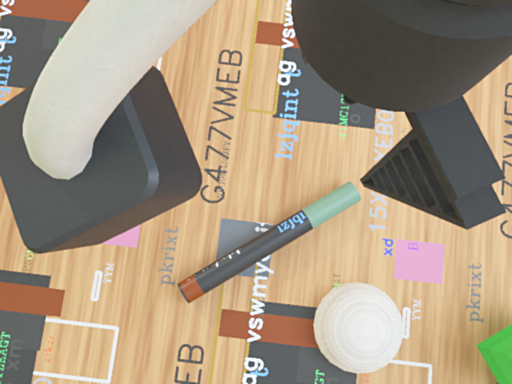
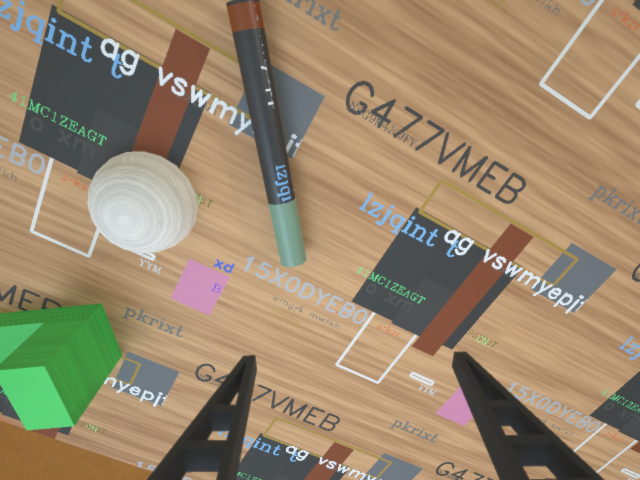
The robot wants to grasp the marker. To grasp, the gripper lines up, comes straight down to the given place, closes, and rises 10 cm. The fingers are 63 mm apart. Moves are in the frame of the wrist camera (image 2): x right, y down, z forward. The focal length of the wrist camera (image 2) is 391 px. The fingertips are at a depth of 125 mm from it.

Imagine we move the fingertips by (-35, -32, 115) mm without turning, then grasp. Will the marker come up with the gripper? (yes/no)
yes

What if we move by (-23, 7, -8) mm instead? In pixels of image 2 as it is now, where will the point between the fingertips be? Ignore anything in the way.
(279, 394)

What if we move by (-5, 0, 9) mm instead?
(338, 352)

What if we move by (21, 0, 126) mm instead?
(370, 300)

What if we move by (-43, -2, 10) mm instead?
(228, 346)
